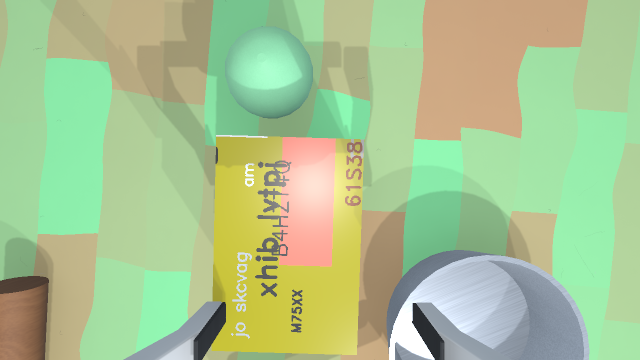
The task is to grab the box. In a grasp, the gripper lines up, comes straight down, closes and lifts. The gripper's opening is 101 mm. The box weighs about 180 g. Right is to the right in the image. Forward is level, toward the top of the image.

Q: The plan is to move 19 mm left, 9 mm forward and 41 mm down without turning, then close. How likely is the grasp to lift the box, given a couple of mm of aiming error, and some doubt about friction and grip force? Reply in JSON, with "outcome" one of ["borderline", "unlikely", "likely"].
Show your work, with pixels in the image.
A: Open fingertips: (216, 270) and (365, 271)
Their height above the table: 37 mm
Way in: clear.
The fingers overlap it by 38 mm from their tips.
Width at the pads: 80 mm
Once gripped, the pads press on it head-on.
Weight: about 180 g
Center of mass: (293, 232), 27 mm horizontally from the middle of where it's gripped
The pads can hold that.
Answer: {"outcome": "likely"}
